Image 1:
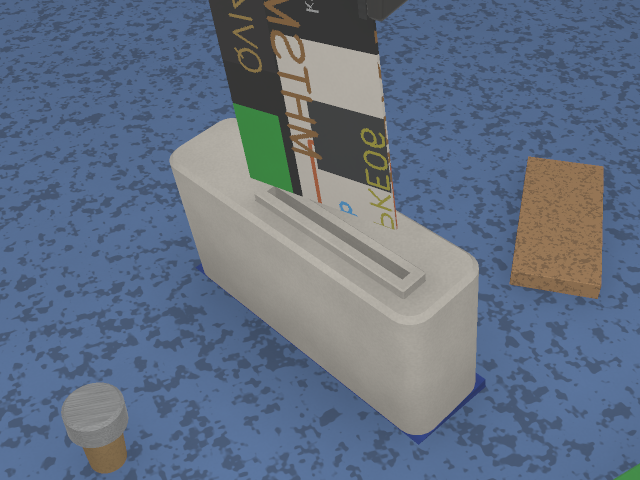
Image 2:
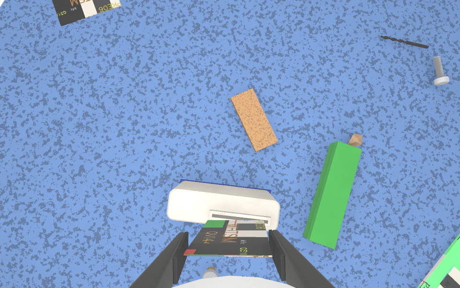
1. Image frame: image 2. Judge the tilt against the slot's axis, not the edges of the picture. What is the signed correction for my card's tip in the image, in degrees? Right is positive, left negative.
-5°
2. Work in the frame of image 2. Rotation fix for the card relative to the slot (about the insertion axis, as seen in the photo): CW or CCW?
CW
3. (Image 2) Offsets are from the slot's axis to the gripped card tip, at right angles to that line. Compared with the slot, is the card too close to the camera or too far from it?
Too close
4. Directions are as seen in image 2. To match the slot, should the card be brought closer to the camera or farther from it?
Farther
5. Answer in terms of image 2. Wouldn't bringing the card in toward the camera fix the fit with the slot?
No
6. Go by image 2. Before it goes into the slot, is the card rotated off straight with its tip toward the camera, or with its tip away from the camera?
It's rotated with its tip away from the camera.
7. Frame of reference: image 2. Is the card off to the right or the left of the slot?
It's off to the left.
